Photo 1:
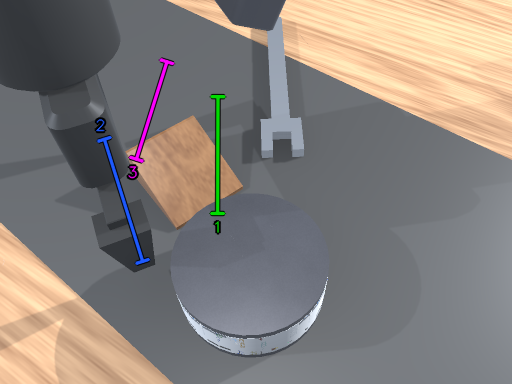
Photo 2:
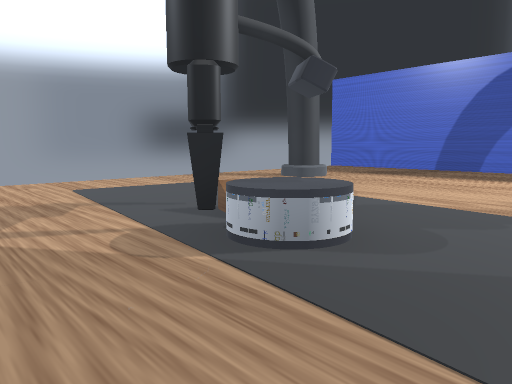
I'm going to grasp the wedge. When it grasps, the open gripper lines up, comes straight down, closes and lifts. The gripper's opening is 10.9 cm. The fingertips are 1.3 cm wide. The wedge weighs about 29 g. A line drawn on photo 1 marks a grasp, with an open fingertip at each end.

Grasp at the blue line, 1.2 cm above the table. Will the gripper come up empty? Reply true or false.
true
